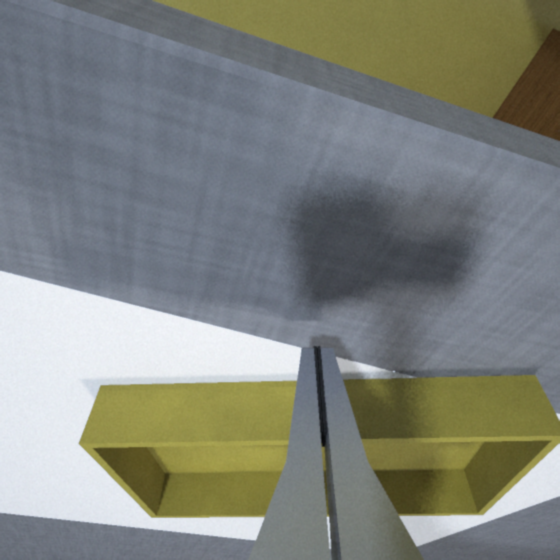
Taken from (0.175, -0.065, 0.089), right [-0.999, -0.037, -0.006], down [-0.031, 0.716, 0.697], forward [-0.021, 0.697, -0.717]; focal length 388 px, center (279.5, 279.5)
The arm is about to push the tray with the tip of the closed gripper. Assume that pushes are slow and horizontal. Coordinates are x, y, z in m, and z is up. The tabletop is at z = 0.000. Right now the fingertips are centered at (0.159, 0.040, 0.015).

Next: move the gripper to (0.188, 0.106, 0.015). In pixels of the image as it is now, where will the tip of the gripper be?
(236, 439)

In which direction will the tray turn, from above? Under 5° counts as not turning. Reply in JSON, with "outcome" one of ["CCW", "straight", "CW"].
{"outcome": "CCW"}
